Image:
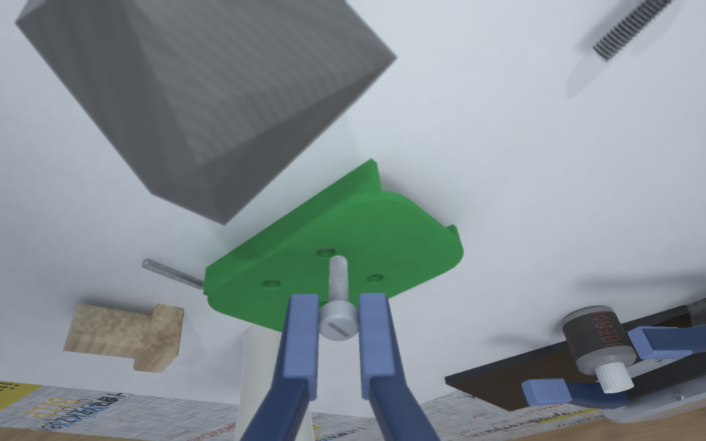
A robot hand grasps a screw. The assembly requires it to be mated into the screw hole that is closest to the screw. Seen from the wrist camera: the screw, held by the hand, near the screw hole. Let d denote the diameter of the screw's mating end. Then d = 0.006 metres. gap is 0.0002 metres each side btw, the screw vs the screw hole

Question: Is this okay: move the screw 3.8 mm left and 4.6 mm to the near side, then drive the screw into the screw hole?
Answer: Not yet. That move goes the wrong way. Tilt the screw's back end 4° right and 15° to the far side, pivoting on its tip. Move the screw 3.8 mm left and 4.6 mm to the far side. Then push it straight in.
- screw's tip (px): (338, 261)
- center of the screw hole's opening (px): (326, 253)
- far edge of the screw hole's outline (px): (326, 258)
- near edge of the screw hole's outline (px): (325, 248)
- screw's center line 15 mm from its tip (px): (338, 295)
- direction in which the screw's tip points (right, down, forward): [-0.03, -0.61, 0.79]
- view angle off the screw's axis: 43°
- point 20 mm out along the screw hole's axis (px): (330, 306)
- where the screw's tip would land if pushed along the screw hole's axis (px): (336, 245)
